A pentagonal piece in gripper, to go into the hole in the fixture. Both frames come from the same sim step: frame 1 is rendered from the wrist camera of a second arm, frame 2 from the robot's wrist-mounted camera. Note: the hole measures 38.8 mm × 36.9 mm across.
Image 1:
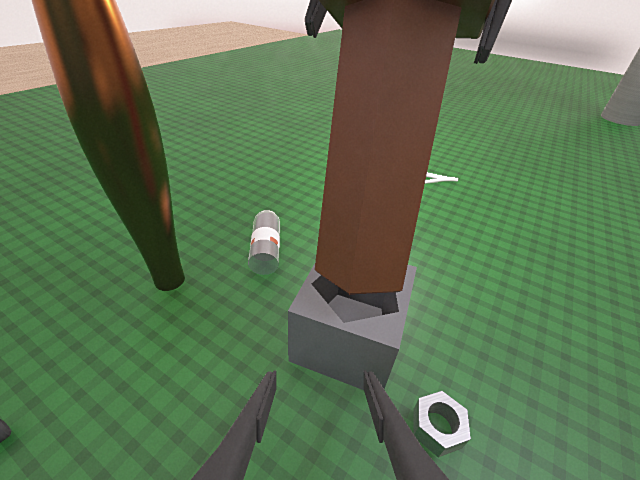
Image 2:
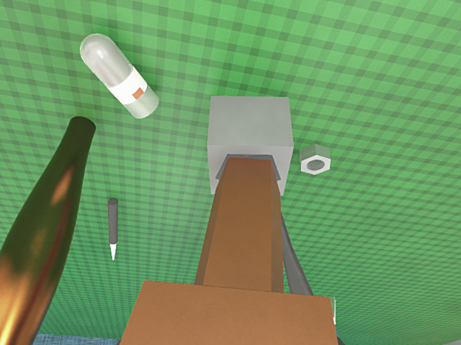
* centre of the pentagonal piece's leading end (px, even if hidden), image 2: [248, 181]
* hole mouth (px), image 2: [248, 172]
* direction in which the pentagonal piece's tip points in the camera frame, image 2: [0.10, -0.53, 0.84]
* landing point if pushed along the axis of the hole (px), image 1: [357, 287]
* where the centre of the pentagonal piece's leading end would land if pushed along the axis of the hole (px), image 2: [248, 172]

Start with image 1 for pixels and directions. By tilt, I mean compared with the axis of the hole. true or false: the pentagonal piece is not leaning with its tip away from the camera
true

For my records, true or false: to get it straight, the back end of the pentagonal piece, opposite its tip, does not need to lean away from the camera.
True
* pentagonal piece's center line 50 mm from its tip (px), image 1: [379, 157]

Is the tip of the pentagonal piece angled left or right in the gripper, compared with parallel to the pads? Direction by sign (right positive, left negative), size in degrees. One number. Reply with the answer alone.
5
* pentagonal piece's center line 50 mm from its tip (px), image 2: [242, 243]

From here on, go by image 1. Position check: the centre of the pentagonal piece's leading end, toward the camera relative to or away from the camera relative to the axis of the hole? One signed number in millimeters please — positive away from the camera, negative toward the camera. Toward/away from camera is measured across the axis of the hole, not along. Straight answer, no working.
0
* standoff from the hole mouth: 6 mm
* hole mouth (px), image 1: [357, 287]
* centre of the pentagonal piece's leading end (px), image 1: [359, 277]

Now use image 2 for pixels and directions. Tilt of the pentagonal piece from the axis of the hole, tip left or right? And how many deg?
right, 3°

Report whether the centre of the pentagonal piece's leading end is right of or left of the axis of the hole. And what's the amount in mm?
0 mm
